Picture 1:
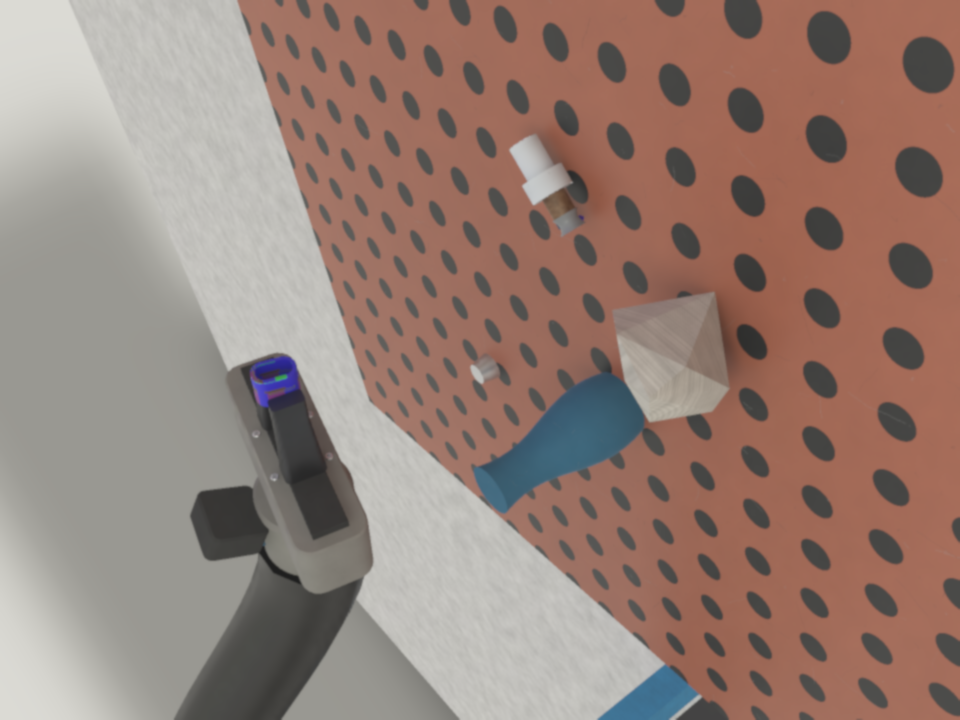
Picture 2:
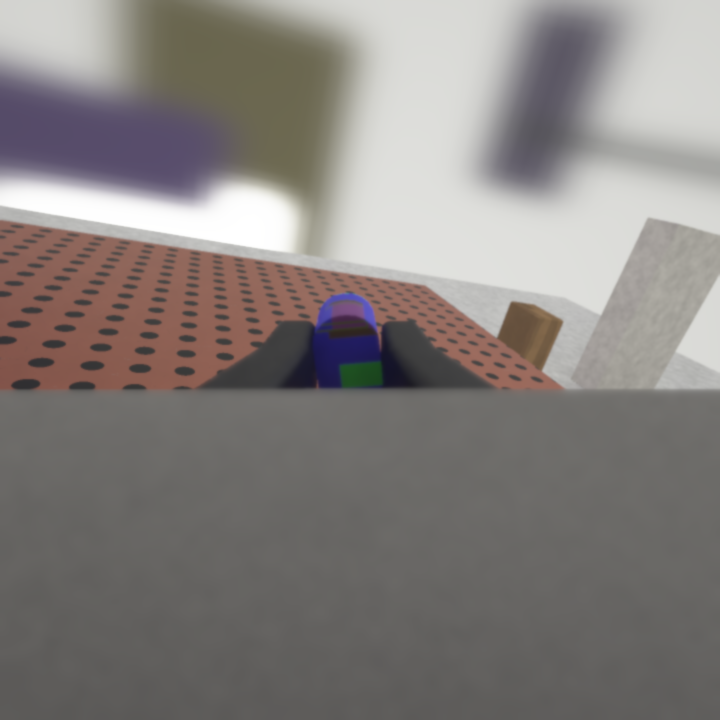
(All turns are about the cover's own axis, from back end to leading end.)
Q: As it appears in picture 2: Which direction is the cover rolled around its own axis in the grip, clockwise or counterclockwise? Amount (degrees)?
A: Counterclockwise, 5°

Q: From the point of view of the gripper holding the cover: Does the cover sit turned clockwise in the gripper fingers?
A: No
